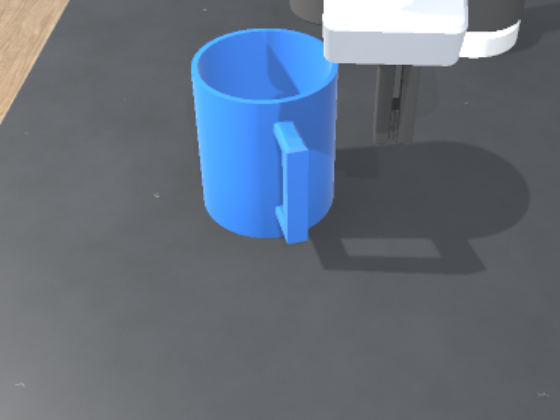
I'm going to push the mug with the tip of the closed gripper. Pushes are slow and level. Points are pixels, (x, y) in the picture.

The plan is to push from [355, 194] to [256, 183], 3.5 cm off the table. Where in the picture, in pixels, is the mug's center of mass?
[269, 147]

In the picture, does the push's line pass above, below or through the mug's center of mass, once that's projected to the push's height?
Below it

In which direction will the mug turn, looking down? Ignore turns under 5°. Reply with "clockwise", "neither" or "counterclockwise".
clockwise
